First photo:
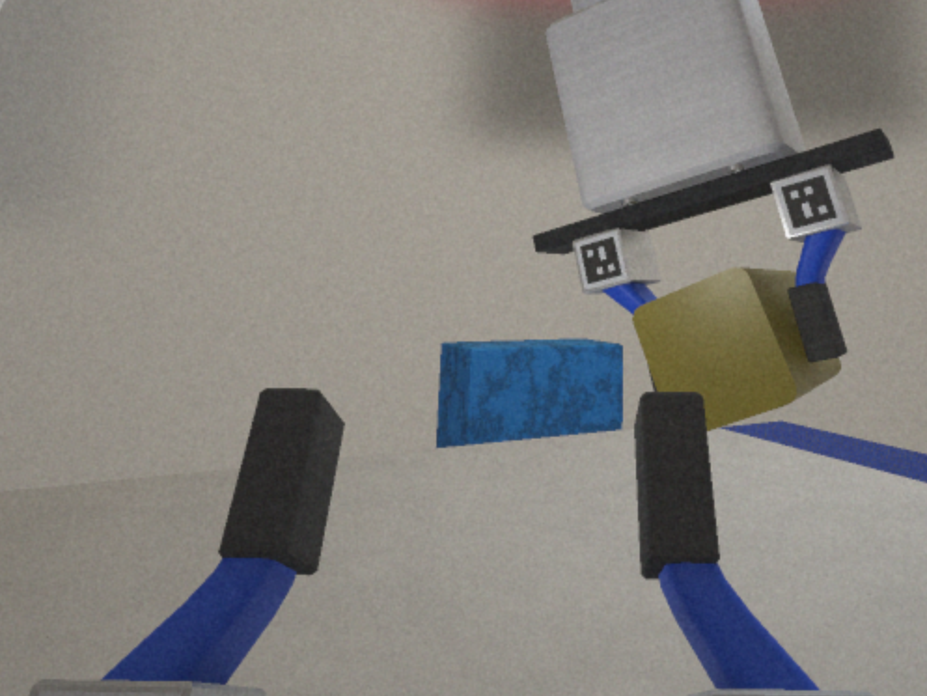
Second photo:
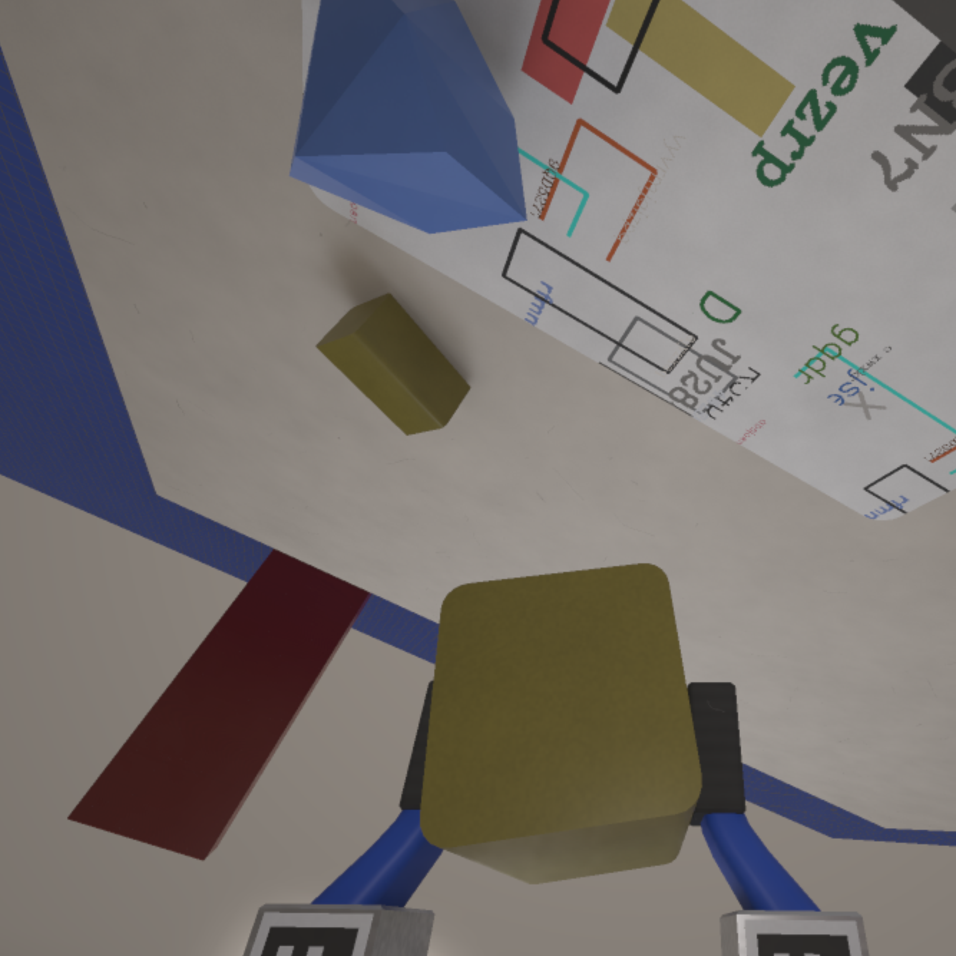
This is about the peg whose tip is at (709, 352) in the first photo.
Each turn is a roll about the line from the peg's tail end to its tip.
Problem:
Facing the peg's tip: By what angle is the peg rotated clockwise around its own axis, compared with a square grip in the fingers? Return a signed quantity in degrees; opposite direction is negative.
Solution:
-8

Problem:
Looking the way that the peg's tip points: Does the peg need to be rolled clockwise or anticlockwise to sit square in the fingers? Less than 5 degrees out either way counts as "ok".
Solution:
Anticlockwise

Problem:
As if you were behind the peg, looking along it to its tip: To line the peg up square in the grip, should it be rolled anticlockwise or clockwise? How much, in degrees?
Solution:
Anticlockwise, 8 degrees
